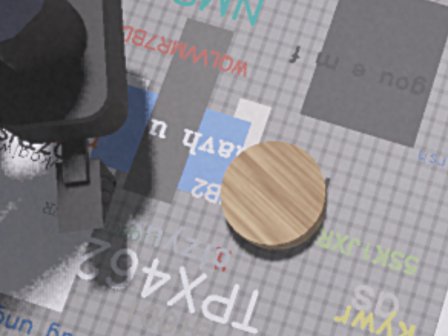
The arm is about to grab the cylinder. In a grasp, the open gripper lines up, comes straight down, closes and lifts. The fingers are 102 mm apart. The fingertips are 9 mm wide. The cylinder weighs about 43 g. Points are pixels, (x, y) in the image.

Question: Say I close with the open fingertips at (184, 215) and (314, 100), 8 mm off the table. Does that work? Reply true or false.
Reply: false
